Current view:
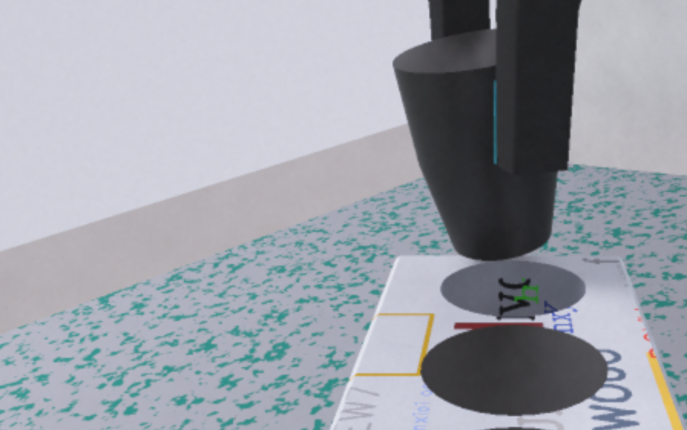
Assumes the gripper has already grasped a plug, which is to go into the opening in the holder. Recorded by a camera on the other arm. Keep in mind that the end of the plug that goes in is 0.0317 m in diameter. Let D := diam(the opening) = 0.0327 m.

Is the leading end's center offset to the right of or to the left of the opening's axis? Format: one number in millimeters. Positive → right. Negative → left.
-2.6

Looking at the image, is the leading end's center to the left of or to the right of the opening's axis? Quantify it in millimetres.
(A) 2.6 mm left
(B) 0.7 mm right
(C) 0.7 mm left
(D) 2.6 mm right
A

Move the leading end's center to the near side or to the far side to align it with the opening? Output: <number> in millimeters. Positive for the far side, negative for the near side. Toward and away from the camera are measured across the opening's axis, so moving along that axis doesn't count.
-16.7

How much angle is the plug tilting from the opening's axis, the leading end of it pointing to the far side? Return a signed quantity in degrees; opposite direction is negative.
7

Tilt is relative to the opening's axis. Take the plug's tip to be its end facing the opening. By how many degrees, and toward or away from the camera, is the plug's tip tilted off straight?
7 degrees, away from the camera.
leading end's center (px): [502, 237]
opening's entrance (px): [513, 286]
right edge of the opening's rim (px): [585, 286]
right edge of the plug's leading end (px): [551, 230]
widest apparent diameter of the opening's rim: 146 px
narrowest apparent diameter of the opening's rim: 56 px
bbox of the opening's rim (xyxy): [440, 260, 586, 316]
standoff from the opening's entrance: 5.7 mm
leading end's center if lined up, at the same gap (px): [513, 261]
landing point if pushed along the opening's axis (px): [502, 260]
